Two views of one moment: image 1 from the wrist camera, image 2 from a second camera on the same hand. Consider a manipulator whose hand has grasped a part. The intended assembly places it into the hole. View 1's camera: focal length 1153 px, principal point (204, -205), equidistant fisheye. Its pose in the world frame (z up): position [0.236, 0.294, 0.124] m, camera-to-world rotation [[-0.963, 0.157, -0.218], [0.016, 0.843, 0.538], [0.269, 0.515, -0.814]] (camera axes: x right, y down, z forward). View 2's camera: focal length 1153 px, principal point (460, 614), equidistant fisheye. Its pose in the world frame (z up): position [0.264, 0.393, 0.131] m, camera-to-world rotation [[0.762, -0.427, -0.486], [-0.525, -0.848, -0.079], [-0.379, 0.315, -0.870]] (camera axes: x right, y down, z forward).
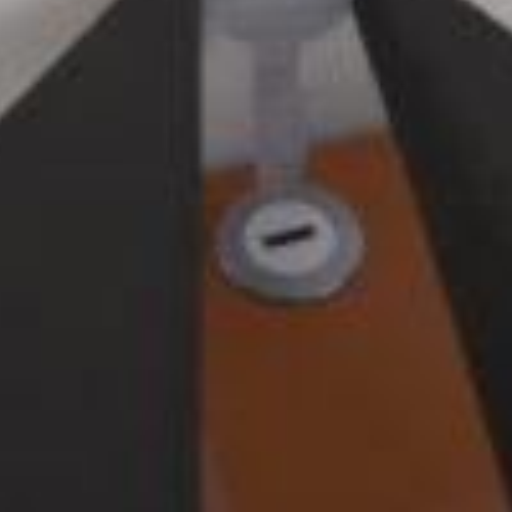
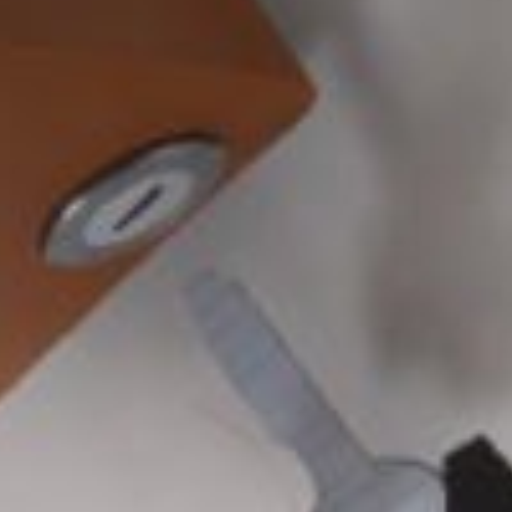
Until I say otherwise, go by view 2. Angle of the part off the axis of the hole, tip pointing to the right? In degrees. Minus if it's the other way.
-5.7
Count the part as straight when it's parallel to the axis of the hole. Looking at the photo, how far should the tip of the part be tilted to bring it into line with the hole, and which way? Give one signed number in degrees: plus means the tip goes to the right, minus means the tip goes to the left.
5.7°
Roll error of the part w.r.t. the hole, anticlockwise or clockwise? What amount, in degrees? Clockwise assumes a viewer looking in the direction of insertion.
Unclear from this view: somewhere between 28.0 degrees clockwise and 2.0 degrees anticlockwise. I'd look again from closer, or from another side.
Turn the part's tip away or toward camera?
away
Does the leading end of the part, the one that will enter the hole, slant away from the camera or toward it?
toward
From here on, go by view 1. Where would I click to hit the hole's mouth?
(289, 237)
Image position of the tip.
(285, 198)
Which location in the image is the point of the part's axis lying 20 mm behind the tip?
(282, 88)
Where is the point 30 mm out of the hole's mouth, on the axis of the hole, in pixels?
(297, 108)
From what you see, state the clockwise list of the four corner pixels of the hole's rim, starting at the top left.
(260, 237), (312, 224), (318, 236), (265, 249)
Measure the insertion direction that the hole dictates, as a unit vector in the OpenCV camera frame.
[0.02, 0.84, 0.54]
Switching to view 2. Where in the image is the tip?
(189, 279)
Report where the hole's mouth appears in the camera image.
(138, 208)
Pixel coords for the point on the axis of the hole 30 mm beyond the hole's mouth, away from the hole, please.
(273, 431)
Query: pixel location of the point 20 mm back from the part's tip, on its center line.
(298, 423)
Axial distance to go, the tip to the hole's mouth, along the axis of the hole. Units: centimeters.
1.06 cm
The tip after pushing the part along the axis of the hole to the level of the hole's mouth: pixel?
(143, 202)
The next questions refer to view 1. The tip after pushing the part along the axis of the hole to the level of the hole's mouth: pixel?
(283, 239)
